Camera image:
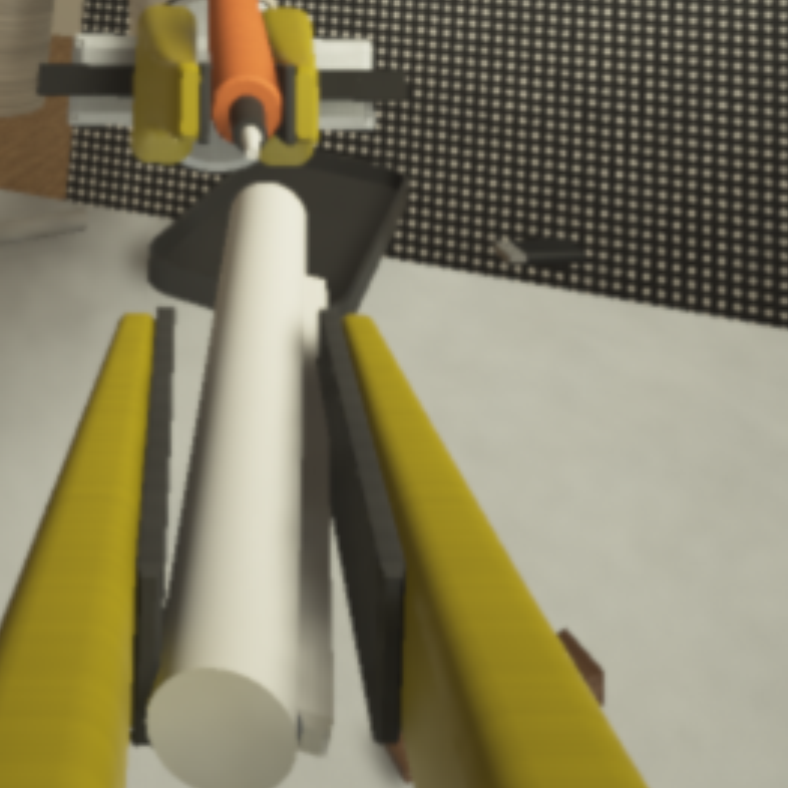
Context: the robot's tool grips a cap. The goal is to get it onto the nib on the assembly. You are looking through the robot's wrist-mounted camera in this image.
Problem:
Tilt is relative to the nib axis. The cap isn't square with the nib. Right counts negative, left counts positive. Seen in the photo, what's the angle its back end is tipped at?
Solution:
9°

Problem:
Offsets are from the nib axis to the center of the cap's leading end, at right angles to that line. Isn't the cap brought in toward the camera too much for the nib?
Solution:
No

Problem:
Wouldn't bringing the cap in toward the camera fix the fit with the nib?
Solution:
Yes

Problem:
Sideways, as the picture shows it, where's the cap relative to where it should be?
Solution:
Too far right

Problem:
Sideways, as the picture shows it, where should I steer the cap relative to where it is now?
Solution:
Further left

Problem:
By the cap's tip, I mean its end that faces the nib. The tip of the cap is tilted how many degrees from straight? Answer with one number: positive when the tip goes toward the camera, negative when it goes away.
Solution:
+2°

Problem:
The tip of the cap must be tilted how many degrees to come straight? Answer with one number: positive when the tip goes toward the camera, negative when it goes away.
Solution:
-2°

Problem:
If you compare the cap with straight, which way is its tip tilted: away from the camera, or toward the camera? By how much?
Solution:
Toward the camera, 2 degrees
